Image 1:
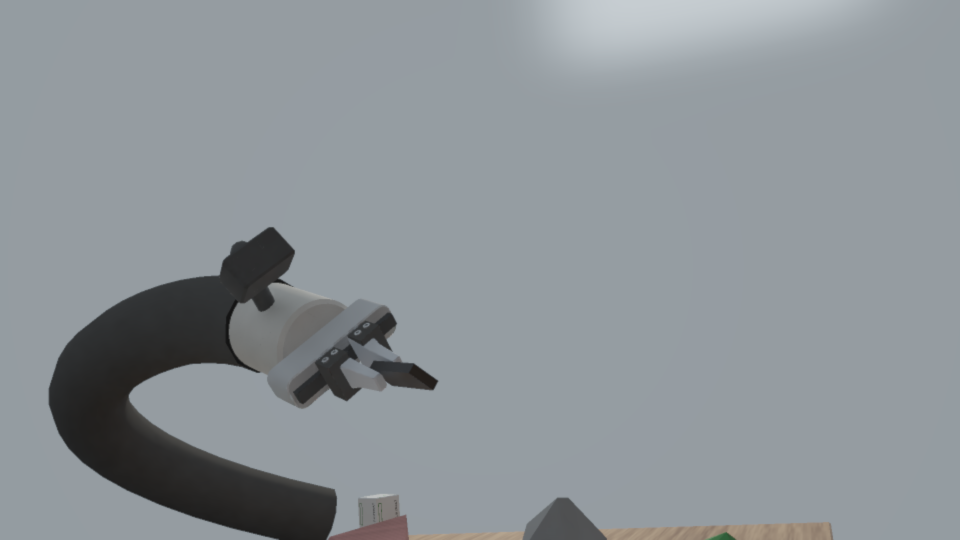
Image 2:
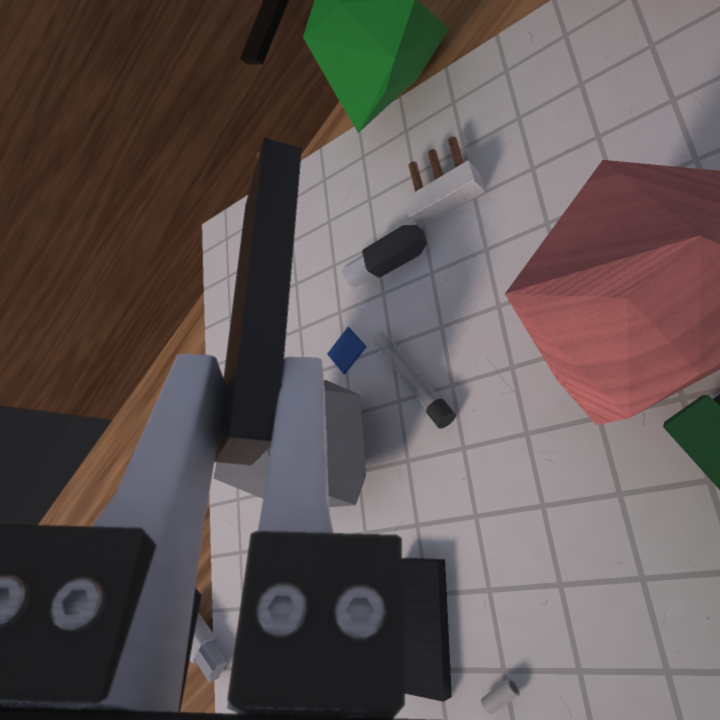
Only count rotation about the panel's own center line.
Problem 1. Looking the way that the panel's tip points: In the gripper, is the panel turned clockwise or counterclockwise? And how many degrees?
Clockwise, 20°
